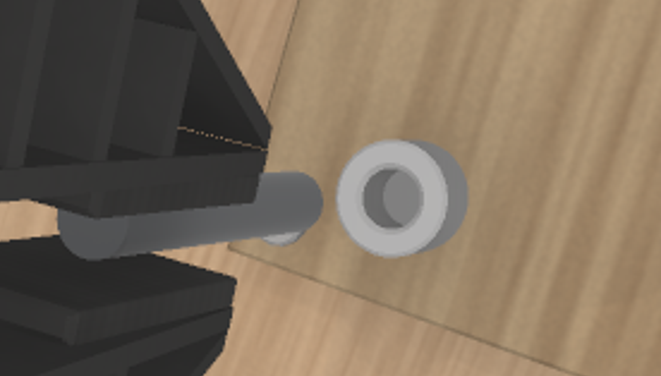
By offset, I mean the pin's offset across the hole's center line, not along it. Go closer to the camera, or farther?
Farther.
